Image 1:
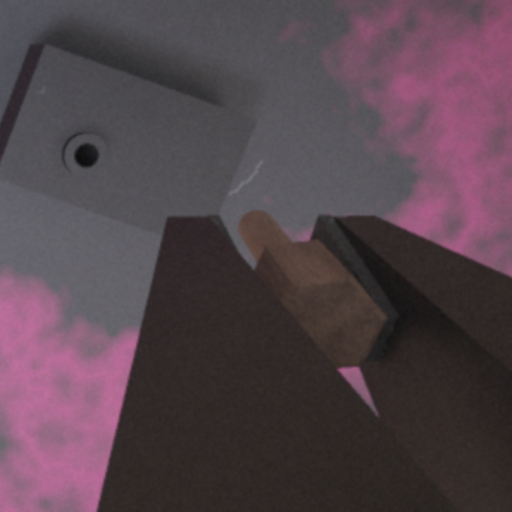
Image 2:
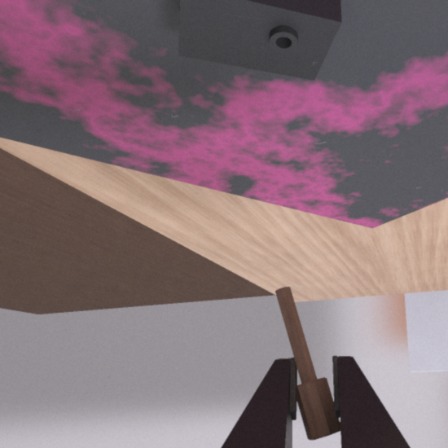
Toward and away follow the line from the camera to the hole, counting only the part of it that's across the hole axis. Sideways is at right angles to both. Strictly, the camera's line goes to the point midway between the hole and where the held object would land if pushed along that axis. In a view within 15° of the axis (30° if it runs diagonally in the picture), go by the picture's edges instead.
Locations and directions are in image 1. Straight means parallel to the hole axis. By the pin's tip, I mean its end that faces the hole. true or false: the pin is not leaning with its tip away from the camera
false

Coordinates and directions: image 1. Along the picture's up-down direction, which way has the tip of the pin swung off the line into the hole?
Upward

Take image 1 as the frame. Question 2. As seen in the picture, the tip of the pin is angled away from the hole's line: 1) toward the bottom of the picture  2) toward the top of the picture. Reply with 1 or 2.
2

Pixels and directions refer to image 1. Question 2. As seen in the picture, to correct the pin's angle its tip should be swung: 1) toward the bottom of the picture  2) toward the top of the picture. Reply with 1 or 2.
1

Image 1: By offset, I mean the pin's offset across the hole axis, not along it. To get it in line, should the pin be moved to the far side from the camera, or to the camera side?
To the camera side, 1.7 mm.

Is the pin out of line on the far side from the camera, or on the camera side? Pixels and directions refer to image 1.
On the far side from the camera, 1.7 mm.
